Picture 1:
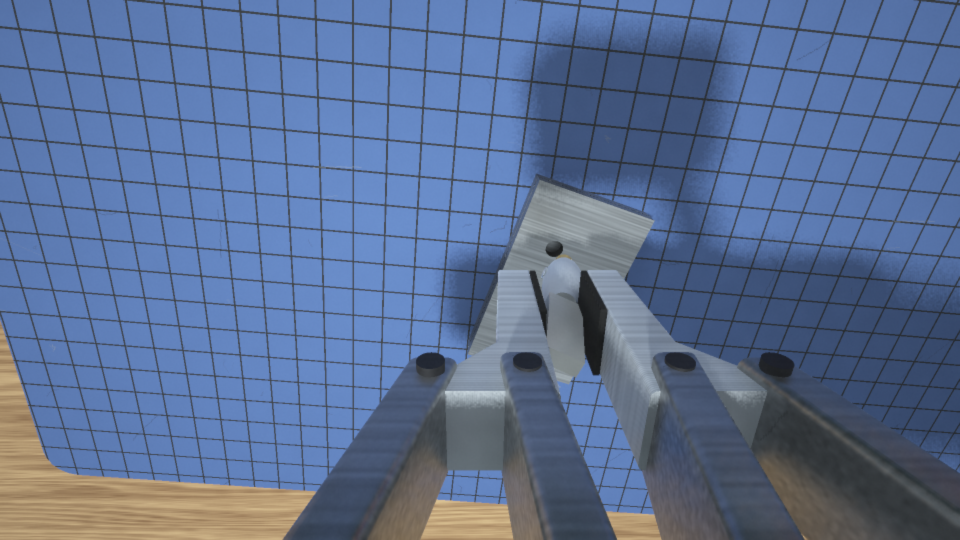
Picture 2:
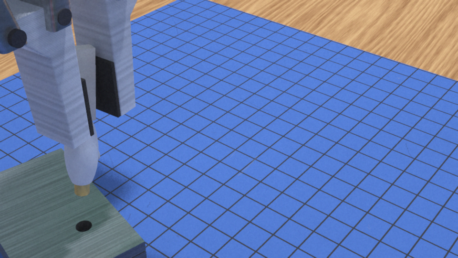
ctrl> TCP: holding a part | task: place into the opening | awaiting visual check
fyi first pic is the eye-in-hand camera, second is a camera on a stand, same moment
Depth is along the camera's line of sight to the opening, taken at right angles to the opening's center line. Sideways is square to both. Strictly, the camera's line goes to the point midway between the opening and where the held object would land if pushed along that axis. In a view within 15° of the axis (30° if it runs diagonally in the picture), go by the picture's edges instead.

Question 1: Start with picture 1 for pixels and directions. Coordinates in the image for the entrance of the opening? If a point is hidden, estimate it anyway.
(554, 248)
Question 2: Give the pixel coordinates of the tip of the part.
(563, 262)
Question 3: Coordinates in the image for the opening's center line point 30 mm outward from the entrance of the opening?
(571, 289)
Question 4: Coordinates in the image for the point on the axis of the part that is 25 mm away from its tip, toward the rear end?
(562, 301)
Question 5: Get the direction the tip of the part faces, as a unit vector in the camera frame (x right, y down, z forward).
[0.18, -0.40, 0.90]
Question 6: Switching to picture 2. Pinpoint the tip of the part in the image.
(82, 192)
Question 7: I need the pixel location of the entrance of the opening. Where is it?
(83, 226)
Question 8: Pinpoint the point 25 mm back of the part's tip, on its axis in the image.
(80, 125)
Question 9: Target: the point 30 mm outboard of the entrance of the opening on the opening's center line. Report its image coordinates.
(70, 159)
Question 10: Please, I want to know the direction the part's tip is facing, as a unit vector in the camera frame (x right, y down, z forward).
[-0.09, 0.90, 0.43]
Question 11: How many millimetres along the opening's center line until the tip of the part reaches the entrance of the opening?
16.8 mm
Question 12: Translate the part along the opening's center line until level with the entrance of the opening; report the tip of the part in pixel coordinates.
(89, 228)
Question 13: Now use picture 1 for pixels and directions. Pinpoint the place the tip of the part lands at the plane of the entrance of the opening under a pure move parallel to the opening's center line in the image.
(554, 242)
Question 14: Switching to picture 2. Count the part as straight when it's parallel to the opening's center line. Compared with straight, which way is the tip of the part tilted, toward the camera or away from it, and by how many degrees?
Toward the camera, 7°
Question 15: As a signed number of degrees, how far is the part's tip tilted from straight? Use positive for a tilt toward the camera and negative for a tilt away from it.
+7°
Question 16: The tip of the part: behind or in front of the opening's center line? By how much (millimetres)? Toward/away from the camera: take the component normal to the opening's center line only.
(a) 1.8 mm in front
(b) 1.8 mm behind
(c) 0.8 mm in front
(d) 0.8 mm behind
a
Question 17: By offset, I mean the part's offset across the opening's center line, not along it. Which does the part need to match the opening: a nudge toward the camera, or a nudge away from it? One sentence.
It needs a nudge away from the camera.
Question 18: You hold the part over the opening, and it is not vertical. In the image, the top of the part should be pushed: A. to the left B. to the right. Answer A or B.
A
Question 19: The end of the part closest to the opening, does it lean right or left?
It leans left.
